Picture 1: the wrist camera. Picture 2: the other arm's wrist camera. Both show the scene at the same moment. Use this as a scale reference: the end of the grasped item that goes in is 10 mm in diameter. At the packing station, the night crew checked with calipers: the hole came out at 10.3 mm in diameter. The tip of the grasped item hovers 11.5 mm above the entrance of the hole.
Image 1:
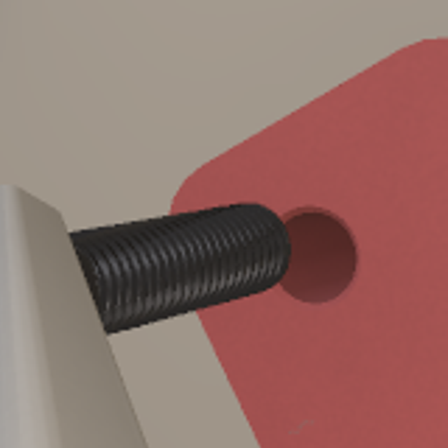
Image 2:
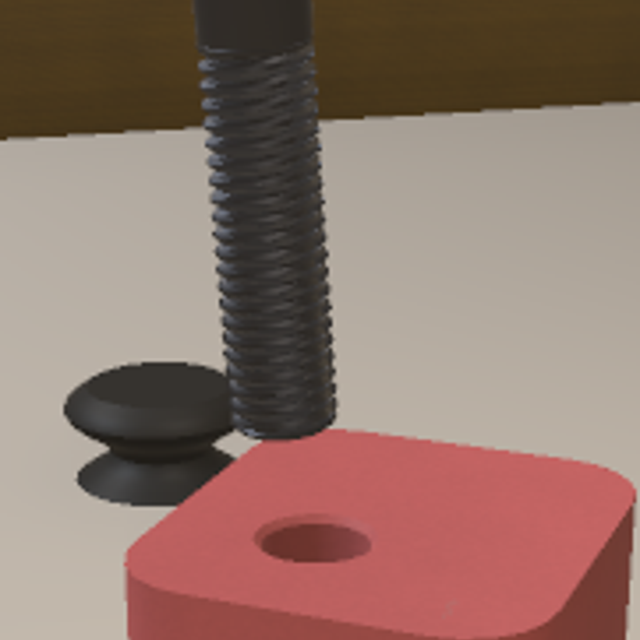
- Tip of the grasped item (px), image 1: (252, 247)
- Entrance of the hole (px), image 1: (310, 258)
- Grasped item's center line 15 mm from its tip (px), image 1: (174, 264)
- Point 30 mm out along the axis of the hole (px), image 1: (188, 289)
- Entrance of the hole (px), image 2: (316, 537)
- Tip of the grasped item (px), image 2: (284, 420)
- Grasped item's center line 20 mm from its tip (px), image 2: (268, 208)
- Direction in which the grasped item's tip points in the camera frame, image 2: [0.06, 0.88, 0.48]
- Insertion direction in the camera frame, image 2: [0.00, 0.91, 0.40]
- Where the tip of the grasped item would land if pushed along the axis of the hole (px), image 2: (285, 535)
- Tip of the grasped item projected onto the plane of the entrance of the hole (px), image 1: (295, 238)
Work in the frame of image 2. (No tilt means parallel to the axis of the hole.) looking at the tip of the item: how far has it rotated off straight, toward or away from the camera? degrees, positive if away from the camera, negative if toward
+5°
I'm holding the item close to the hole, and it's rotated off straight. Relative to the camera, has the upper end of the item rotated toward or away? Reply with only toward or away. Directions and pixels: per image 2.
toward
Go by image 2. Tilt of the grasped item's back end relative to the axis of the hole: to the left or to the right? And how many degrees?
Left, 3 deg
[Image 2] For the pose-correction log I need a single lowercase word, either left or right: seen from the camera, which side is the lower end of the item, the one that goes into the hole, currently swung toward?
right
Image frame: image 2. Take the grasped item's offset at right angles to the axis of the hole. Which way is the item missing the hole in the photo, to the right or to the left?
It's missing it to the left.
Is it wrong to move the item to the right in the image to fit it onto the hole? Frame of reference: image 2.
No
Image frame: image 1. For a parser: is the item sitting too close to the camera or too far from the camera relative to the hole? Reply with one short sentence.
It is too far from the camera.
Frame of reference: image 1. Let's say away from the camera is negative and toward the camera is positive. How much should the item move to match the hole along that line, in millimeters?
+1.2 mm
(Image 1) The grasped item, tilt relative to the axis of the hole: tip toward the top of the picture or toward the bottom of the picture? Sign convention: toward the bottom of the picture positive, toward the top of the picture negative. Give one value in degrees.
0
